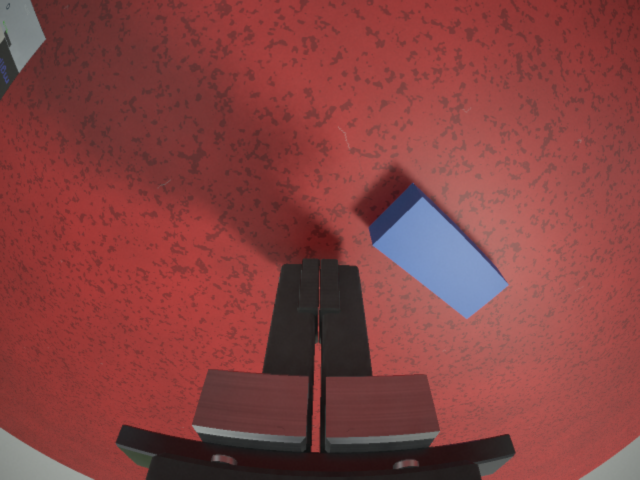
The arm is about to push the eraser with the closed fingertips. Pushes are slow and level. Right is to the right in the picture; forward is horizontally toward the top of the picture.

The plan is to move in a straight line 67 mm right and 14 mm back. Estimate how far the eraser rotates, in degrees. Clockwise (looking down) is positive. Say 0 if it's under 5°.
-21

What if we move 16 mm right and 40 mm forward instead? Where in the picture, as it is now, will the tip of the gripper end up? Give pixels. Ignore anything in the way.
(372, 167)

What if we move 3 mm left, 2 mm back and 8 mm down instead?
(312, 268)

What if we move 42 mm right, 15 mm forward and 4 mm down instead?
(436, 235)

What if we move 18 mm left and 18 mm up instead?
(263, 307)
